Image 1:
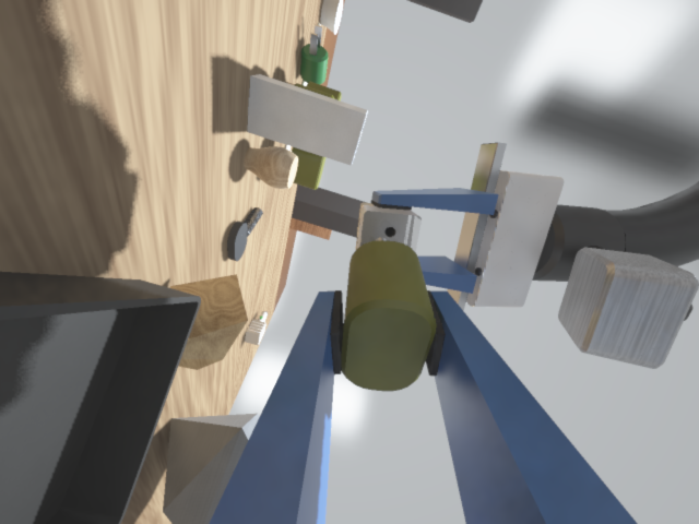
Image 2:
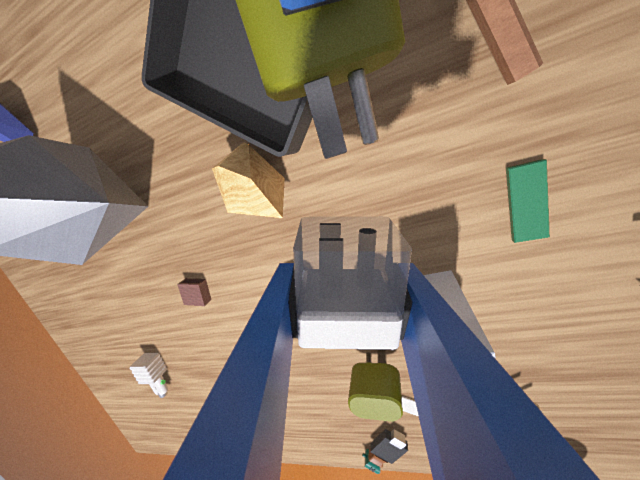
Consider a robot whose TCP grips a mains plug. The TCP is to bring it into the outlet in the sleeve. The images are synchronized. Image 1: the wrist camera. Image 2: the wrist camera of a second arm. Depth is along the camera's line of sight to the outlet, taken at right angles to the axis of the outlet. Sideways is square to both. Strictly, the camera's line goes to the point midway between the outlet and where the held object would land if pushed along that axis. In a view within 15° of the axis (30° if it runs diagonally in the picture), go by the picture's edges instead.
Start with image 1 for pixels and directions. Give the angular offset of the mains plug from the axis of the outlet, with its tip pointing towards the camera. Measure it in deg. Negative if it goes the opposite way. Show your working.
Tip at x=379, y=254
30 mm back along its center line: x=382, y=305
If it were straight, that would be at x=389, y=283
The difference has a component of 18.9 px away from the camera
At about 2.89 px/mm, that's 18.9 / 2.89 = 6.5 mm
Its back end leans asin(6.5 / 30) = 13° that way, so its tip points towards the camera
=> +13
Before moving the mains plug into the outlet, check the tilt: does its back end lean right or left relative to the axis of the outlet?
Left
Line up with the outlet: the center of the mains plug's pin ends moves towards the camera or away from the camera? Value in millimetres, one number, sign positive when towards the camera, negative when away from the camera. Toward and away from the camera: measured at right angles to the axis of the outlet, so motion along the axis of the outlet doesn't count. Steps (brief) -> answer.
Image 1: tip at x=379, y=254, outlet at x=388, y=243
Image 2: tip at x=351, y=149, outlet at x=347, y=231
Let g be the gap along the axis, d the offset away from image 1's camera, and s the offset to the right in image 1
s ≈ -5.8 mm
In image 1 it looks 1.9 mm out along the axis: 0.3 g + 0.95 d + 0.07 s = 1.9
In image 2 it looks 23.7 mm out along the axis: 0.93 g - 0.22 d - 0.29 s = 23.7
Solving: g = 22.6 mm, d = -4.7 mm
=> -4.7
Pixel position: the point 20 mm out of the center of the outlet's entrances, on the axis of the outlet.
x=395, y=256
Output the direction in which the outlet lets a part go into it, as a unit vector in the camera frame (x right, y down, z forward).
[0.01, -0.31, 0.95]
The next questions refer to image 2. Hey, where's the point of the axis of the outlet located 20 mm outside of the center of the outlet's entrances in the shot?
x=350, y=161
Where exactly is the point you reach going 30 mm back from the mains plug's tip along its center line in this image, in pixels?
x=322, y=30
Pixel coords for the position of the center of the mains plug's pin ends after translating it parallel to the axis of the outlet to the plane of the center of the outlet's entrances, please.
x=349, y=222
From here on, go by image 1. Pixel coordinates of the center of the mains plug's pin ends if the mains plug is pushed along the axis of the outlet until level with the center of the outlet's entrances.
x=373, y=240
